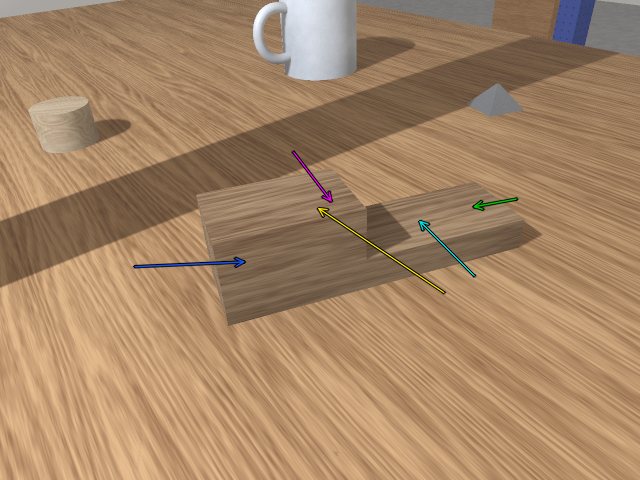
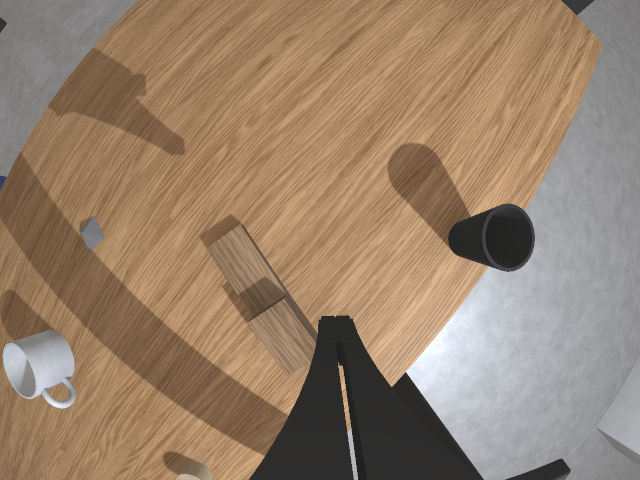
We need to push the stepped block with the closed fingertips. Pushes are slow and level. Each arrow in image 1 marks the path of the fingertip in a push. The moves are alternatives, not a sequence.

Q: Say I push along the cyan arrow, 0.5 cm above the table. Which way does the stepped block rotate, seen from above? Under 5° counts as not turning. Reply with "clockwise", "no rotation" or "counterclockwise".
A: counterclockwise

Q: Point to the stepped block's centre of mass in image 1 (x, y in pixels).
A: (334, 238)

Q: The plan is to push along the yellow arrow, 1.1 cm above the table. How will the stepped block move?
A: It slides, and turns counterclockwise by about 60° (seen from above).
